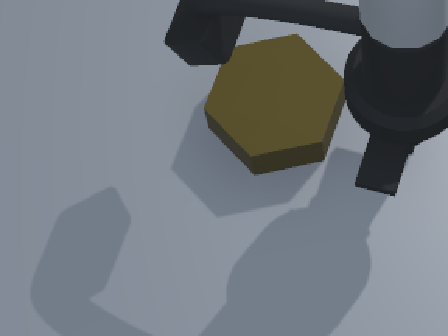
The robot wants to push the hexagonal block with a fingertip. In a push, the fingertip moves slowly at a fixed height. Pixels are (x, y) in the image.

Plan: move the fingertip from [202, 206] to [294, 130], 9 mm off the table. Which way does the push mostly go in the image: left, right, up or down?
right

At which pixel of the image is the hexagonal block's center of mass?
[275, 104]

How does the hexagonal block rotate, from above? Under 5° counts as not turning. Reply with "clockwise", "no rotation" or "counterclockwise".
counterclockwise
